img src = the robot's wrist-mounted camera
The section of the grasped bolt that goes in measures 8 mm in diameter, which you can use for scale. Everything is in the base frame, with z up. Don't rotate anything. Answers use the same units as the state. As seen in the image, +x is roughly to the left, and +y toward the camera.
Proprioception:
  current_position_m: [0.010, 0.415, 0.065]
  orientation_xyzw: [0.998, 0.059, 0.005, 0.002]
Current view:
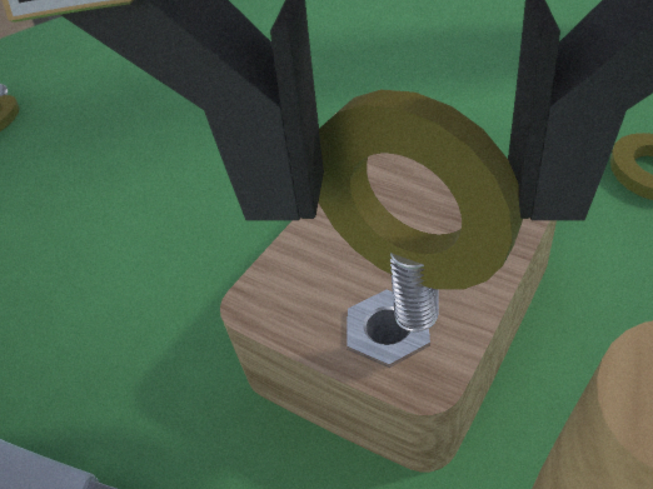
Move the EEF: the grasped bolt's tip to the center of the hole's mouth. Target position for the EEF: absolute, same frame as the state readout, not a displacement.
[0.016, 0.411, 0.056]

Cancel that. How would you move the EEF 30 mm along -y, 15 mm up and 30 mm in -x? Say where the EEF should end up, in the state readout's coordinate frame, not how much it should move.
[-0.020, 0.385, 0.080]
